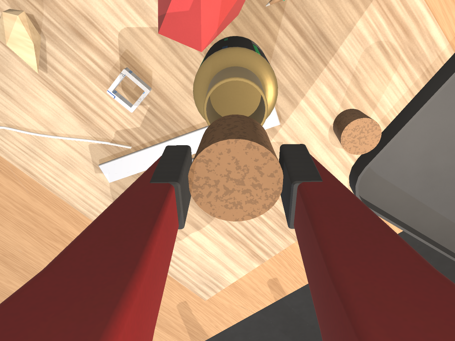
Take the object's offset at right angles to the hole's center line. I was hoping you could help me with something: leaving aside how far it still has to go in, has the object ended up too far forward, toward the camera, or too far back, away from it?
back
